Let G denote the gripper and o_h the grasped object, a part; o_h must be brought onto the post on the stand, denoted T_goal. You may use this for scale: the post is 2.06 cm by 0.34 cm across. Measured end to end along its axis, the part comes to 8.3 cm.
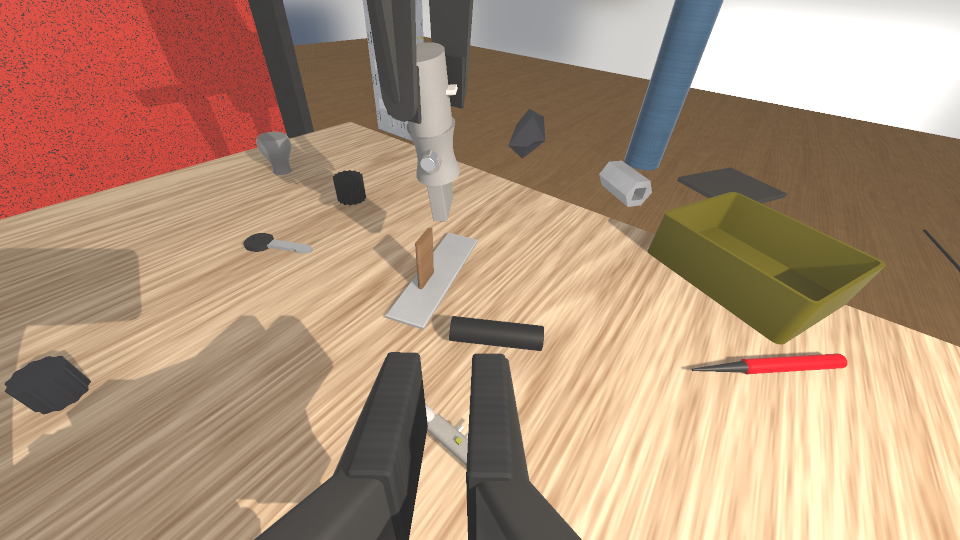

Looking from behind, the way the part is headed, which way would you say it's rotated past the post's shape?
Counterclockwise.
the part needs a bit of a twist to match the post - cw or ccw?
cw
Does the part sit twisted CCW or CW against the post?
It sits twisted 14.0° CCW.
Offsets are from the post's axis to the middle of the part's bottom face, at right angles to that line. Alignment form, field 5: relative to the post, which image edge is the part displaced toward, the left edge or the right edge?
Right edge
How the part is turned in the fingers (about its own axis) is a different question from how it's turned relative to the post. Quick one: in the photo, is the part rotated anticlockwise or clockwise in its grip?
It's rotated anticlockwise in its grip.
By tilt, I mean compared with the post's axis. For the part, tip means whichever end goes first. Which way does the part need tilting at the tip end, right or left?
Left
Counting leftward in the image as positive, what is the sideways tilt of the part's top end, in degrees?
6.9°
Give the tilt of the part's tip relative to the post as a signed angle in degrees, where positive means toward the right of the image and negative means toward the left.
+6.9°
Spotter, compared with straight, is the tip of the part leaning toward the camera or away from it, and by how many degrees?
Away from the camera, 5.3°
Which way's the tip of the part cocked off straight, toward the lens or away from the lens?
Away
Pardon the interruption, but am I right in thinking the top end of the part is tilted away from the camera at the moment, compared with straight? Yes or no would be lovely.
No
